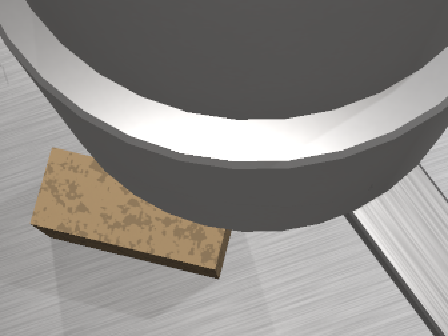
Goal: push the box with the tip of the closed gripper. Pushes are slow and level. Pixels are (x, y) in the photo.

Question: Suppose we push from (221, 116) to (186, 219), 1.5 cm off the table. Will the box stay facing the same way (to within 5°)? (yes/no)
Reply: no
